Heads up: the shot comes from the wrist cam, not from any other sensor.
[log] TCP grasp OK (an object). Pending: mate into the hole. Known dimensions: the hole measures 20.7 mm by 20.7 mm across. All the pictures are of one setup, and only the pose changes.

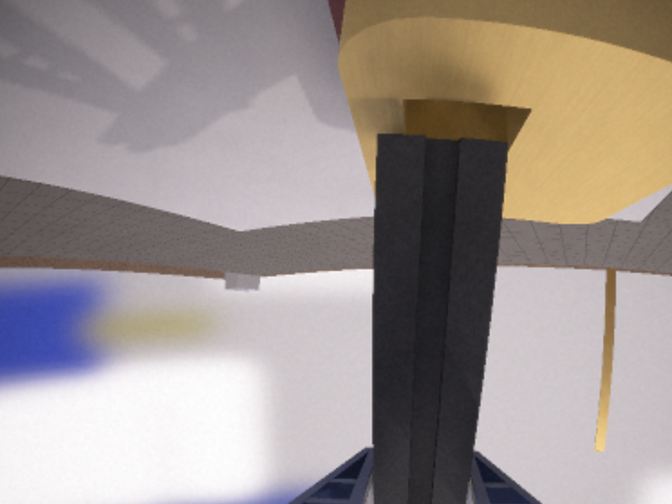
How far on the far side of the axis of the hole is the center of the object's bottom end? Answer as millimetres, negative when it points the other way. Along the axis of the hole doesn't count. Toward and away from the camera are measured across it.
-2.5

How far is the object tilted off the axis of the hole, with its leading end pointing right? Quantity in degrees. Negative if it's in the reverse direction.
+3

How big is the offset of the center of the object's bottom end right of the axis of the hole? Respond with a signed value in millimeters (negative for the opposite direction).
-3.5

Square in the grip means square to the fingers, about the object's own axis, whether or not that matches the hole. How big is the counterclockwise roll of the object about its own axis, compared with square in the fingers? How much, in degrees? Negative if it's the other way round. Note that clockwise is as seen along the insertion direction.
0

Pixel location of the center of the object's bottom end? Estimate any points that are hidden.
(441, 141)

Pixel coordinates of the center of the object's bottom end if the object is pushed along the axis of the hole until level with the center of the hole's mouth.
(442, 122)

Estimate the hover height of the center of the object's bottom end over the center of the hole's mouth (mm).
3.9 mm

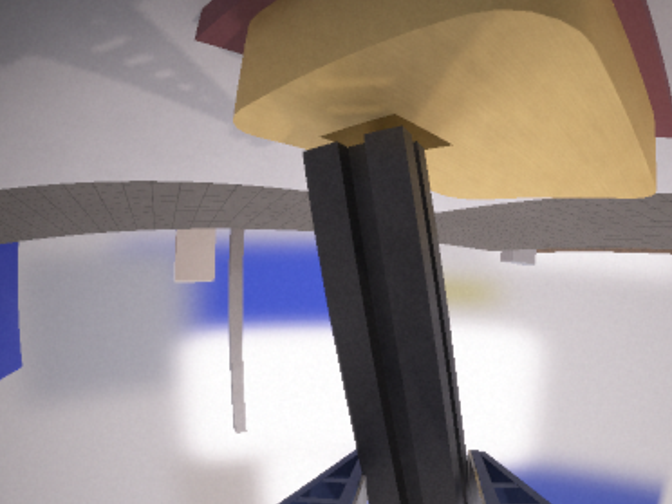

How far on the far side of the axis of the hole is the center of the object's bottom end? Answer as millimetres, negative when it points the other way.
-3.8

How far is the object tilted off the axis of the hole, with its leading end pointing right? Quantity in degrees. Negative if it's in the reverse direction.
-11

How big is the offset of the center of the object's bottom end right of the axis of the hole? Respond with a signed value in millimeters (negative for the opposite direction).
-4.0

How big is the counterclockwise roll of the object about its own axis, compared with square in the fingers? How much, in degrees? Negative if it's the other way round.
+11

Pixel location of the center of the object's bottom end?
(367, 148)

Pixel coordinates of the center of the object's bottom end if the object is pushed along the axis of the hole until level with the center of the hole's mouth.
(368, 132)

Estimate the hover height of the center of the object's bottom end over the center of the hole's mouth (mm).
3.7 mm

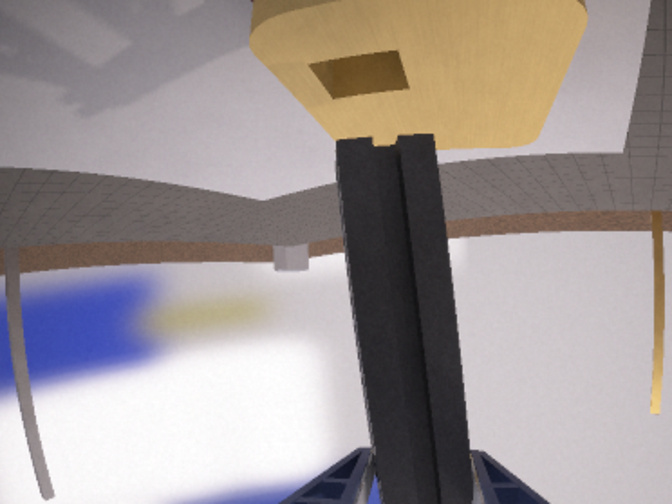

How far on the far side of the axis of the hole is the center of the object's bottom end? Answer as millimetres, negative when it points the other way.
-4.5

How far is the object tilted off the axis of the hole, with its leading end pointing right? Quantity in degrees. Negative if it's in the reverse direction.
-4

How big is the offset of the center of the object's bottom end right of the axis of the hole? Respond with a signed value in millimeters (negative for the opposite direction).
+3.8

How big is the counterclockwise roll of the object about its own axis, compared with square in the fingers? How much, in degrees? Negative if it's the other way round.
-11

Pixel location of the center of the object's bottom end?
(380, 152)

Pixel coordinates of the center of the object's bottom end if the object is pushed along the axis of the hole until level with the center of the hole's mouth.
(378, 66)

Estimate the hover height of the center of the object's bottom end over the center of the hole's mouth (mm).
23.4 mm

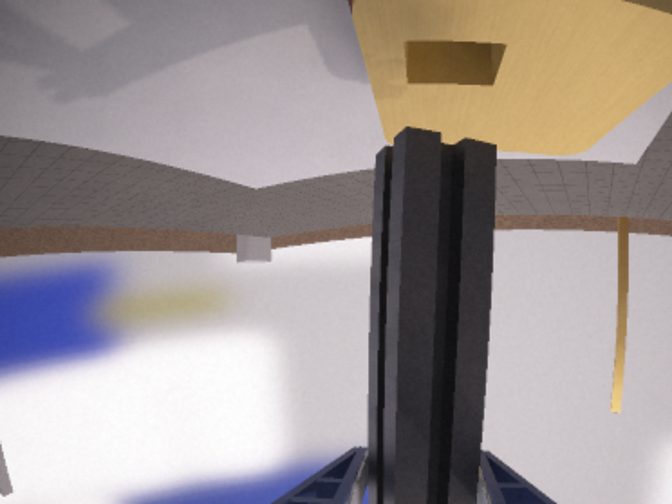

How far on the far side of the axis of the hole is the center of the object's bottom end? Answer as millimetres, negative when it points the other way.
+3.1

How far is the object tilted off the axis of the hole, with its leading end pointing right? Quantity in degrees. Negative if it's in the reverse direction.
+3

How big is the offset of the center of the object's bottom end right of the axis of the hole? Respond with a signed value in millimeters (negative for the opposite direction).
-4.6

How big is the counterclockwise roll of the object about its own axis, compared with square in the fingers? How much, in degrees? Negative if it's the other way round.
-23

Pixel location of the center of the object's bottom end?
(433, 148)

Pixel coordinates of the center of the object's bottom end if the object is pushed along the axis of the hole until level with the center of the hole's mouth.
(432, 70)

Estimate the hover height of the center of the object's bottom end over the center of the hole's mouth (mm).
20.5 mm
